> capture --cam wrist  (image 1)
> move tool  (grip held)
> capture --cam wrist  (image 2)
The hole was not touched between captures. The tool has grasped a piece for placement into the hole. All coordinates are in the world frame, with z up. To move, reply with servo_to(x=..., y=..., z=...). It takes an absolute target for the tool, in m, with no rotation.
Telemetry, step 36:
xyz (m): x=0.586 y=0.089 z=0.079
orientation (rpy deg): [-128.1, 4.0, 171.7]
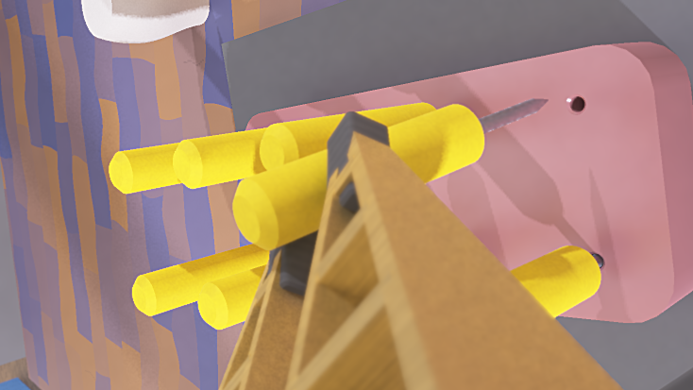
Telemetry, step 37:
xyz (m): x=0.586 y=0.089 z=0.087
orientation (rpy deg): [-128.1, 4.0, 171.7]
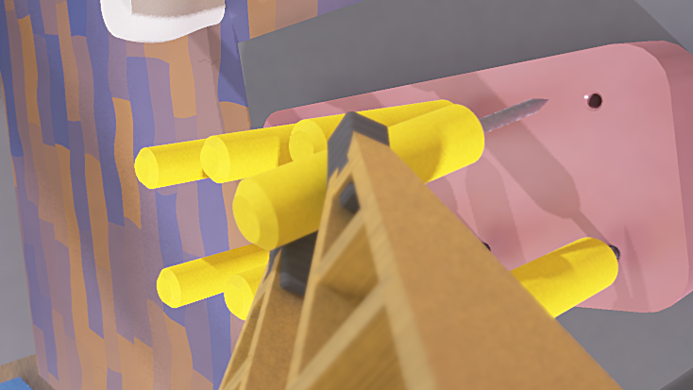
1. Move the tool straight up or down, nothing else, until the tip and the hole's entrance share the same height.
servo_to(x=0.586, y=0.089, z=0.071)

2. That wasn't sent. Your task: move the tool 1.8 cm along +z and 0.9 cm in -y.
servo_to(x=0.586, y=0.080, z=0.105)

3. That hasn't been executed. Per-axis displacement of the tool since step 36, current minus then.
x=0.000 y=0.000 z=0.008

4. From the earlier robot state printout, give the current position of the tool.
x=0.586 y=0.089 z=0.087
